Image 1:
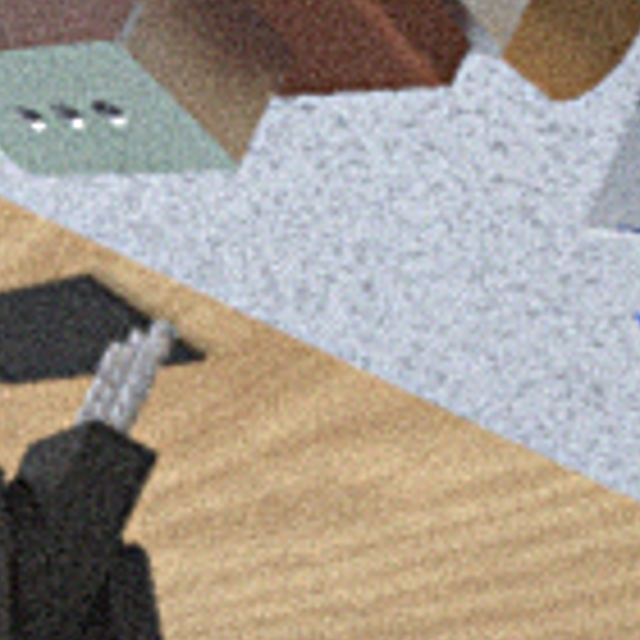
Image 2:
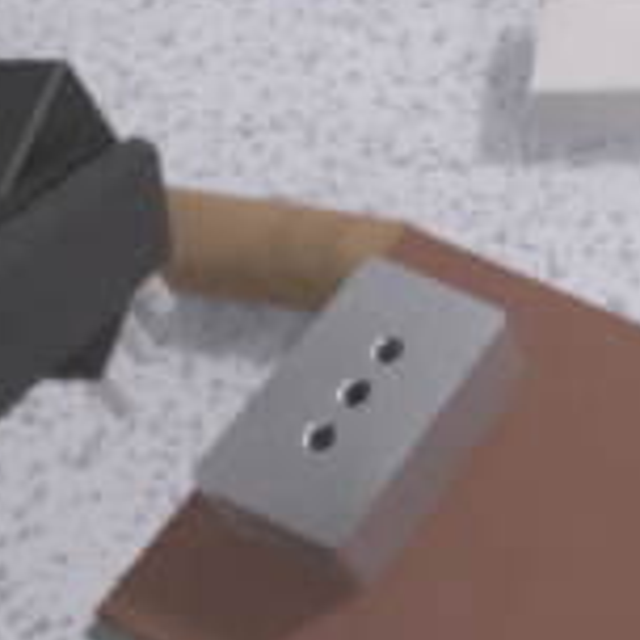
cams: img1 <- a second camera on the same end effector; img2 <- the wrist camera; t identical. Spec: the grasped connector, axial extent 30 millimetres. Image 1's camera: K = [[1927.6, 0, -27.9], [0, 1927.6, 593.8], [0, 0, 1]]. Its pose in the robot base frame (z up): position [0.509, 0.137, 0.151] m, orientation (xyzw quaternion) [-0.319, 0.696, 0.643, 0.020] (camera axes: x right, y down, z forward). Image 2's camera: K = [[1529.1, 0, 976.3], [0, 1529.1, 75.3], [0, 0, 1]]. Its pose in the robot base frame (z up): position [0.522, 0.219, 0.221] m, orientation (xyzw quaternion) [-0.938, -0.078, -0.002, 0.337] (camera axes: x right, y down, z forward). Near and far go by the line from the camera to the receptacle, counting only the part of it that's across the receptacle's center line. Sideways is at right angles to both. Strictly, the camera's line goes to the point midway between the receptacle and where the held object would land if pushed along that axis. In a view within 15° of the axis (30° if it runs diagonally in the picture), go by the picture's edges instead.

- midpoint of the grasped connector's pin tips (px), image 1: [143, 337]
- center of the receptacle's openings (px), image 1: [68, 114]
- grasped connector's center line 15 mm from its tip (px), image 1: [66, 502]
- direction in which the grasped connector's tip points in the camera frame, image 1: [0.42, -0.89, 0.16]
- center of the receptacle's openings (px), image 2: [354, 392]
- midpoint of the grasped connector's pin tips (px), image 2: [145, 355]
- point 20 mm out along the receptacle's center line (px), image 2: [294, 282]
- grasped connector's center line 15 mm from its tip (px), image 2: [72, 260]
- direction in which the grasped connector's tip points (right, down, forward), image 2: [-0.03, 0.64, 0.77]
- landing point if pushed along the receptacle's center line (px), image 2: [202, 432]
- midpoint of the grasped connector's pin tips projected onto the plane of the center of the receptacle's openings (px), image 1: [219, 183]
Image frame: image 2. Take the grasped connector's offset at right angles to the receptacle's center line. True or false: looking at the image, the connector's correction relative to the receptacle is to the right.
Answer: True
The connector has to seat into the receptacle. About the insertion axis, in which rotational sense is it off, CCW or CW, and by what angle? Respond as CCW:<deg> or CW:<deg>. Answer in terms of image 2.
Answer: CCW:25
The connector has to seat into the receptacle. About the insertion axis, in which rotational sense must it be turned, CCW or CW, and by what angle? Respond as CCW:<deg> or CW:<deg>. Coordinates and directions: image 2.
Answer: CW:25
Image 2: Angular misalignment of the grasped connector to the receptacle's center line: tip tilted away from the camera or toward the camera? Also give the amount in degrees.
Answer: 1° toward
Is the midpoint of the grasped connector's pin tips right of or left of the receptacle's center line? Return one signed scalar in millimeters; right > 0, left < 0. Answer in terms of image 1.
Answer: 14
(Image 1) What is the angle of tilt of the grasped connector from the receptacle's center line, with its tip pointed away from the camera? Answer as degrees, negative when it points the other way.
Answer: -1
